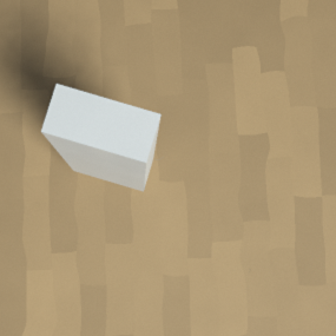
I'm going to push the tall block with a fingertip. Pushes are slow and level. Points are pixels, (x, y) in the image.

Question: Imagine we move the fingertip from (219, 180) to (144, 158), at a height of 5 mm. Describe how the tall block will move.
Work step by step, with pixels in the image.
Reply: In the image, it goes mostly left.
The center of mass is at (108, 148). Projected to the push's height, it's at (113, 163).
The push's line passes above the center of mass.
Pushing left, above the center of mass, turns it counterclockwise.
Answer: It slides, and turns counterclockwise by about 10° (seen from above).
